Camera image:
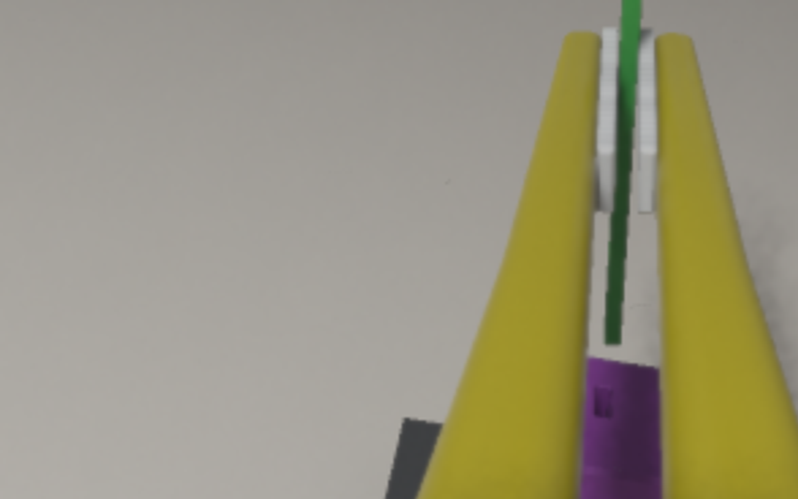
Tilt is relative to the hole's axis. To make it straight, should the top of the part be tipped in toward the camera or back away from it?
It should be tipped 1.6 degrees back away from the camera.

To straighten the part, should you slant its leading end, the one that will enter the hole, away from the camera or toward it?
toward

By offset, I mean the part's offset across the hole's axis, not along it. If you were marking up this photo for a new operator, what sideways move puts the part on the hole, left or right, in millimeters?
Right, 1 mm

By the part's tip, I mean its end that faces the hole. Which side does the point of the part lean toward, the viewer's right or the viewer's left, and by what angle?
The viewer's right, 8.2°

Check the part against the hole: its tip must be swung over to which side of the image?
Left
